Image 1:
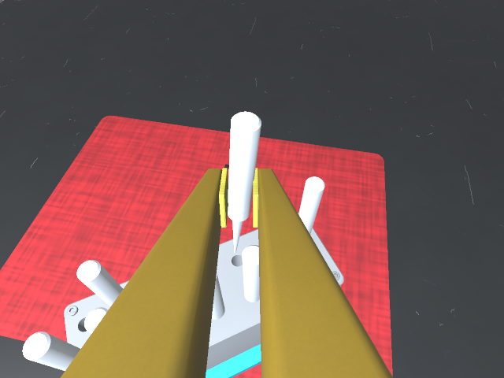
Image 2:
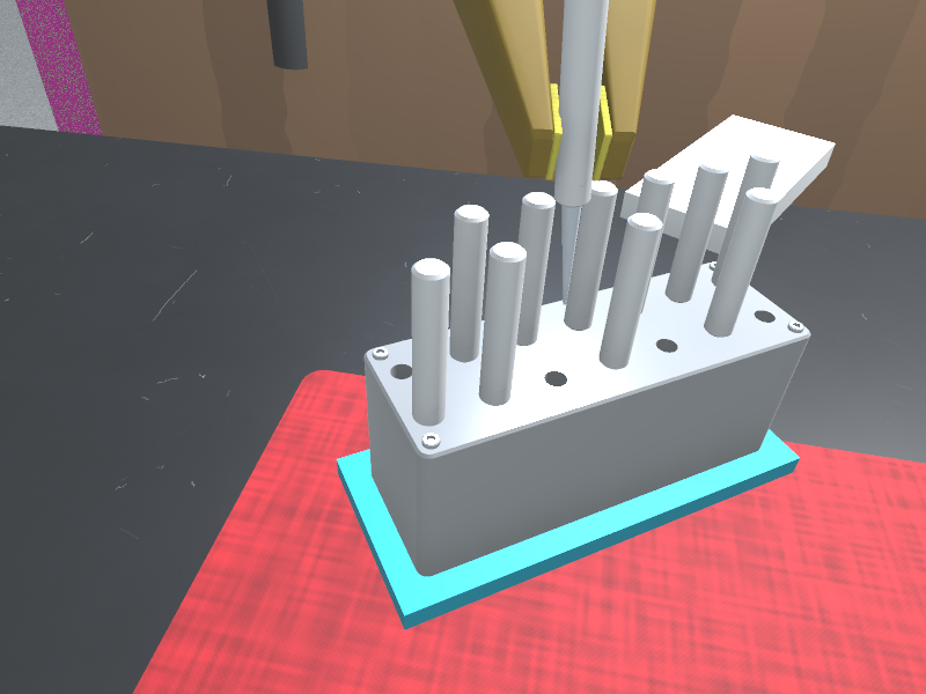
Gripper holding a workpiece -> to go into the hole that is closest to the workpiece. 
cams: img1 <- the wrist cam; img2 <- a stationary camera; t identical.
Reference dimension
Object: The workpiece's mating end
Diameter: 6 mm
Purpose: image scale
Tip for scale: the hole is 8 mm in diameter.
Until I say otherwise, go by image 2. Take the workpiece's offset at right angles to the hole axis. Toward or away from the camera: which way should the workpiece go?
Toward the camera
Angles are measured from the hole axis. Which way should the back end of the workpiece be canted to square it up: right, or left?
It should be canted right.
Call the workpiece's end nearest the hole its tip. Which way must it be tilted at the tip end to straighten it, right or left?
left
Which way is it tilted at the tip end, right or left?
right
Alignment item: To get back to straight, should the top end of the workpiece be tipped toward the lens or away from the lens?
The top end should be tipped 4° away from the lens.
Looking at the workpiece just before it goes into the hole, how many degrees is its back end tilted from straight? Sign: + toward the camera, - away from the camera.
+4°
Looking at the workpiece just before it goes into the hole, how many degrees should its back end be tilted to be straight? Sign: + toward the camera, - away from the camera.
-4°
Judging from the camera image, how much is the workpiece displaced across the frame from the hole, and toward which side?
1.1 mm toward the left
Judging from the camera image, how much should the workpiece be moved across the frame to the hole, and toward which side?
1.1 mm toward the right
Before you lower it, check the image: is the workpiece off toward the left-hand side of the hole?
Yes
